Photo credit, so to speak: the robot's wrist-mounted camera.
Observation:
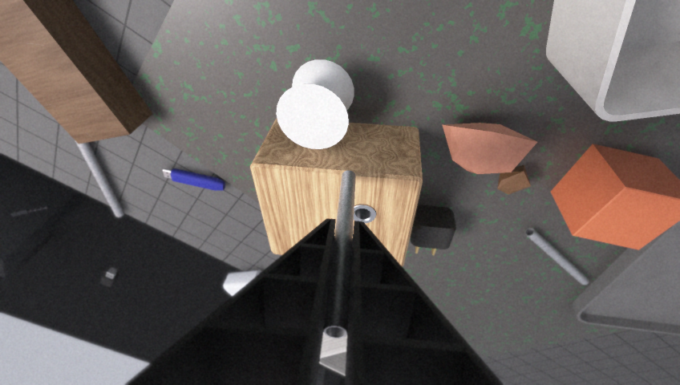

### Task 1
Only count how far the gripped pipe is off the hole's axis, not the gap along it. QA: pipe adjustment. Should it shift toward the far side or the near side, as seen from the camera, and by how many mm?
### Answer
Far side, 27.8 mm
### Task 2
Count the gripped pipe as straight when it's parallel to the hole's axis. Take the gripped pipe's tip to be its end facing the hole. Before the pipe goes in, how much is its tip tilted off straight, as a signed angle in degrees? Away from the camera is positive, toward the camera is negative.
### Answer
+7°
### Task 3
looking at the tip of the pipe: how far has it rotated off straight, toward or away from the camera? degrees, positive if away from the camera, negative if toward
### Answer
+7°
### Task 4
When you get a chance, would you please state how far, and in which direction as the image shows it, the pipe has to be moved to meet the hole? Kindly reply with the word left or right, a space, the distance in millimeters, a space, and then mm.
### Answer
right 10.2 mm
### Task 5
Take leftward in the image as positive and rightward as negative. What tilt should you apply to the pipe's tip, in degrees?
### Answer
-3°
